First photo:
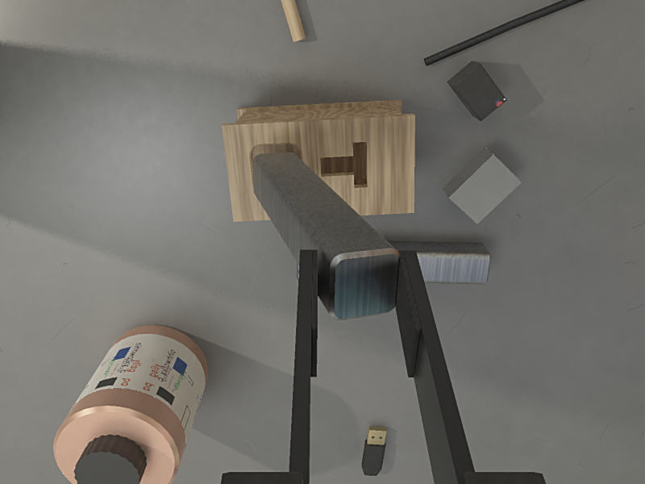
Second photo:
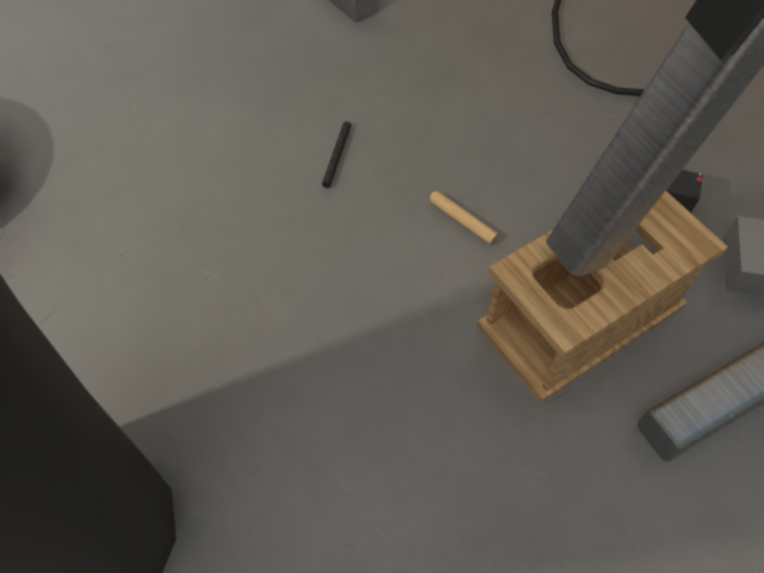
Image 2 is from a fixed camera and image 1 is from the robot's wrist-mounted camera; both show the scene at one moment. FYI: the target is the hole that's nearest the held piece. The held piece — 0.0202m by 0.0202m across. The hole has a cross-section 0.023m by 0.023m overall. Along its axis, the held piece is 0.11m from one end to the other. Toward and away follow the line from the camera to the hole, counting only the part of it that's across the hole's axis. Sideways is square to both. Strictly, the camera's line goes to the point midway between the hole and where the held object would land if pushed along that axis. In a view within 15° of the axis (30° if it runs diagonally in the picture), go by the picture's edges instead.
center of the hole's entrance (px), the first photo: (277, 169)
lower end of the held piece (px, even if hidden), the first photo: (275, 174)
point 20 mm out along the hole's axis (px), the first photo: (273, 181)
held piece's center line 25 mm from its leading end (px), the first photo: (288, 191)
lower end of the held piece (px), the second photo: (575, 254)
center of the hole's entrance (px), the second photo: (568, 277)
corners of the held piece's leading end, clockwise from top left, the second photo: (545, 242), (577, 233), (605, 266), (573, 277)
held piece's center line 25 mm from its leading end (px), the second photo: (607, 209)
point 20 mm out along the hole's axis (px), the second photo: (580, 249)
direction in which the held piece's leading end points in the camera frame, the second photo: [-0.26, 0.61, 0.75]
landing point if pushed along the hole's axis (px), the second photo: (567, 274)
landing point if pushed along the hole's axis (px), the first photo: (277, 166)
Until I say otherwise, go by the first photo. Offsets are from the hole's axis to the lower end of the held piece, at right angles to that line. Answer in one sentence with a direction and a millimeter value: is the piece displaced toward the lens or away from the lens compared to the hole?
It is displaced 1.4 mm toward the lens.
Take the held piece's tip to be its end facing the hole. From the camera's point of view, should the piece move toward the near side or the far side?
Toward the far side.
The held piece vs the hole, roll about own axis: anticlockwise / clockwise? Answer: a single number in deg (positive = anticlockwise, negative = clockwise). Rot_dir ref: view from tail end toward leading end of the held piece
-4
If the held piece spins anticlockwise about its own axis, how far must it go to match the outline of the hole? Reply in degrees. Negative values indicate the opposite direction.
4
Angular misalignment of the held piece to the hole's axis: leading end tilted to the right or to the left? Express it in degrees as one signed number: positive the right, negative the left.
-17
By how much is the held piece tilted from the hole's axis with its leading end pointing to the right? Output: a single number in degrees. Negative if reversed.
-17
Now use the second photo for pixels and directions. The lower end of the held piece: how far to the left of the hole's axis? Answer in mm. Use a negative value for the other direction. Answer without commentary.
0.9
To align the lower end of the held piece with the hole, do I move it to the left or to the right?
right
